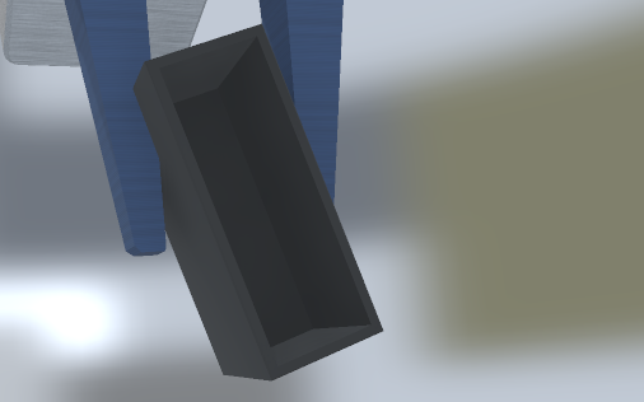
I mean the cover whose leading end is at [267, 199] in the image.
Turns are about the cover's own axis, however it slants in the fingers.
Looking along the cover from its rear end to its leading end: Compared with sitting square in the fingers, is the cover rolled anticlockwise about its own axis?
no

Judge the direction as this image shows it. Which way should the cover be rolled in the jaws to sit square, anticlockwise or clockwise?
clockwise

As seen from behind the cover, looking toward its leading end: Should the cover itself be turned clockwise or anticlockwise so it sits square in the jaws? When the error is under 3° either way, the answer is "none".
anticlockwise
